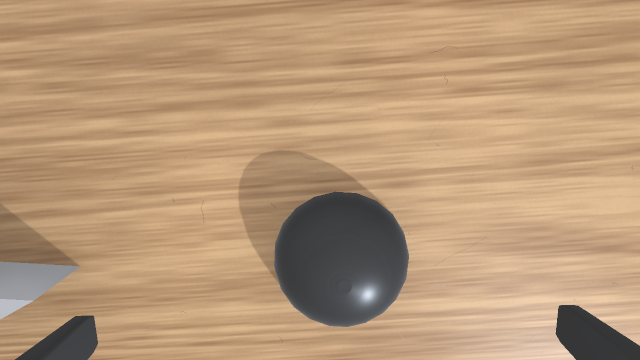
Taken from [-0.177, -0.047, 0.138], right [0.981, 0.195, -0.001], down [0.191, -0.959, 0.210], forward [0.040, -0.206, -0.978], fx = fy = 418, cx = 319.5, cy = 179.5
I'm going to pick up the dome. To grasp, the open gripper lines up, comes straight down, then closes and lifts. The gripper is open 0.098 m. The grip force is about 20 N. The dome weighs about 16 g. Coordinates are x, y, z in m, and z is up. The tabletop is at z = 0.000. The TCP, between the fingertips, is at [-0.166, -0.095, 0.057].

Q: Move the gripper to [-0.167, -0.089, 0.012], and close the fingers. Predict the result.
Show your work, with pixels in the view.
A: Open fingertips: [170, 231] and [480, 224]
Their height above the table: 0.012 m
Way in: clear.
The fingers overlap it by 0.009 m from their tips.
They meet a corner or a slope.
That's too steep for friction to hold.
Answer: It slips out as the fingers close.

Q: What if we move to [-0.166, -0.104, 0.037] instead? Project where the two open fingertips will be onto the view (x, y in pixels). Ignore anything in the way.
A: [132, 317] and [504, 309]

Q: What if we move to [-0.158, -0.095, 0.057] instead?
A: [136, 337] and [595, 327]

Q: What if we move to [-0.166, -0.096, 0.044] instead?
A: [125, 301] and [525, 292]
